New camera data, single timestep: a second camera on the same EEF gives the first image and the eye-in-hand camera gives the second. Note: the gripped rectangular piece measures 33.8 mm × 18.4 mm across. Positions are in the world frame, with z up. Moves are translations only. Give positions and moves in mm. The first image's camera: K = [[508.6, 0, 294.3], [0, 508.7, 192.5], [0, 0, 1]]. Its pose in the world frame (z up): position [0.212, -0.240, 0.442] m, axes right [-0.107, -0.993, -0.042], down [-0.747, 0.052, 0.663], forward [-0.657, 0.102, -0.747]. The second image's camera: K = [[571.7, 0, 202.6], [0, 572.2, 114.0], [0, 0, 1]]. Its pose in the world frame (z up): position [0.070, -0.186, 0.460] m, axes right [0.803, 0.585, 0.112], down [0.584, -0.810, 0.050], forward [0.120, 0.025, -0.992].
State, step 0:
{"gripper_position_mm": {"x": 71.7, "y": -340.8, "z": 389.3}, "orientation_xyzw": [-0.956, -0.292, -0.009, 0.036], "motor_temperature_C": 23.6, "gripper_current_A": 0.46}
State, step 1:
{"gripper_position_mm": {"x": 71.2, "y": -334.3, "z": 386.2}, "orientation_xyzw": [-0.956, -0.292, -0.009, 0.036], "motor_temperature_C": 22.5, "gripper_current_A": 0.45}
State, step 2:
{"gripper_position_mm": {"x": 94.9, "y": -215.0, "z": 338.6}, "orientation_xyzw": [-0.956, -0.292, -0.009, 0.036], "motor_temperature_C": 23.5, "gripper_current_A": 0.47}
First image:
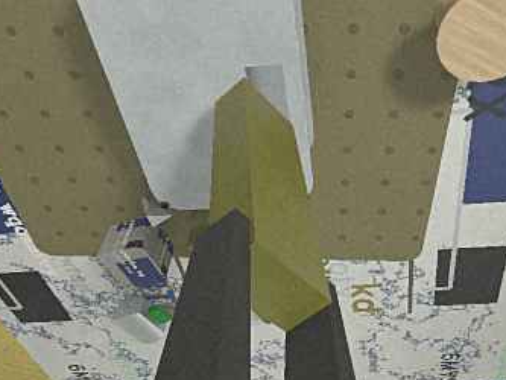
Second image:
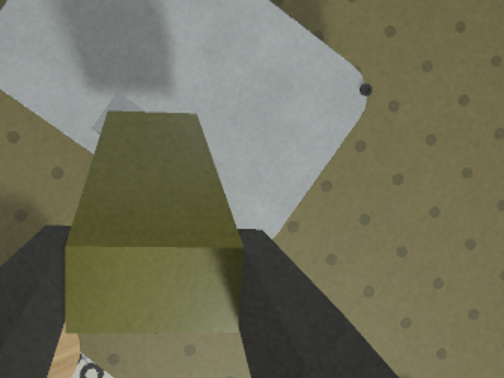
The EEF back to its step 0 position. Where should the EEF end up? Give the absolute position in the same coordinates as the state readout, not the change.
{"x": 71.7, "y": -340.8, "z": 389.3}

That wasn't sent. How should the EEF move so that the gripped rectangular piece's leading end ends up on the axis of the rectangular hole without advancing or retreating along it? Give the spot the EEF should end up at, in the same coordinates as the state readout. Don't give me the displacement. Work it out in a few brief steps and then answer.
Now at {"x": 94.9, "y": -215.0, "z": 338.6}
Move by {"x": -3.6, "y": -3.9, "z": 0.0}
x: 94.9 - 3.6 = 91.3
y: -215.0 - 3.9 = -218.9
z: 338.6 + 0.0 = 338.6
Answer: {"x": 91.3, "y": -218.9, "z": 338.6}

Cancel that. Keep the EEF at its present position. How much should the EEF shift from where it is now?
{"x": 0.0, "y": 0.0, "z": 0.0}

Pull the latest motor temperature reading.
23.5 C
